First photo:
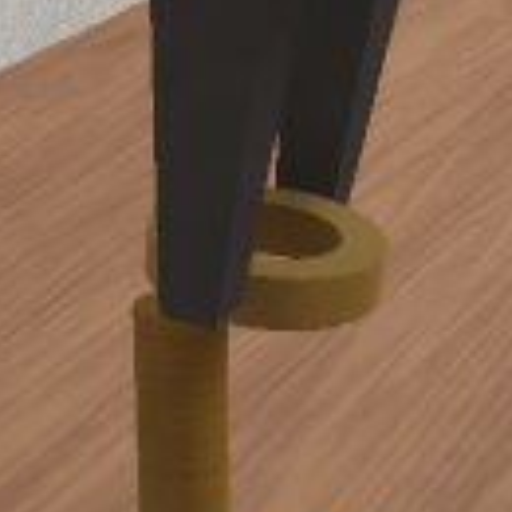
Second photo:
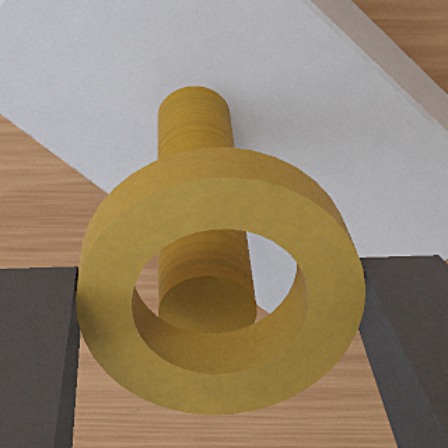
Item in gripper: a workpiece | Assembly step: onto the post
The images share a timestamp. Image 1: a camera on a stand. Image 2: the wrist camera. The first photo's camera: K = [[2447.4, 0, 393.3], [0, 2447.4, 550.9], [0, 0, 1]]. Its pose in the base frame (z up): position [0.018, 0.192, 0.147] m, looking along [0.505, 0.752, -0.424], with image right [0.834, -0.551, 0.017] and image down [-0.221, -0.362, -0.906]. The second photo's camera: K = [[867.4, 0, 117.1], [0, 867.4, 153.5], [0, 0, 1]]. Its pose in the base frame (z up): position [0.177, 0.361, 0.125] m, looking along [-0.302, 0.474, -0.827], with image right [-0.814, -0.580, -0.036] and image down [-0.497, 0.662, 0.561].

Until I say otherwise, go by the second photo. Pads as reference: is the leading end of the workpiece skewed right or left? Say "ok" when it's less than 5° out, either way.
ok

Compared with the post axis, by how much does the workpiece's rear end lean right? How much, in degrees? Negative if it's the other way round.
2

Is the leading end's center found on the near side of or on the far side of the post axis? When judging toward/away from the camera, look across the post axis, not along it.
Near side

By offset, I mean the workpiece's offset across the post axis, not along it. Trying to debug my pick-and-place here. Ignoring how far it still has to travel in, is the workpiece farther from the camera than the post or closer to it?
Closer

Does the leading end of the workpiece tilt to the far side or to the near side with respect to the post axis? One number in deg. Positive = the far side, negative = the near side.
8
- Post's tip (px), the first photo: [180, 304]
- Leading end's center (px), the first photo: [262, 281]
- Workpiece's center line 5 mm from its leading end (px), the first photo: [268, 237]
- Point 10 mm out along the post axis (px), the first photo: [178, 213]
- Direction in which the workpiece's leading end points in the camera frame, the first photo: [-0.14, 0.87, 0.48]
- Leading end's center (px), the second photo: [214, 266]
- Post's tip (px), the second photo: [207, 312]
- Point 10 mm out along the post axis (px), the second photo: [212, 390]
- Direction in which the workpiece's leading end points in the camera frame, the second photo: [0.02, -0.44, 0.90]
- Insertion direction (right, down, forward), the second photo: [0.04, -0.56, 0.83]
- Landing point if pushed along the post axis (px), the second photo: [211, 240]
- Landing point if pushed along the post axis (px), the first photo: [262, 315]

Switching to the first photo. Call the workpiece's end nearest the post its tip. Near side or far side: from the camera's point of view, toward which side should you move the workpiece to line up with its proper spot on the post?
Far side
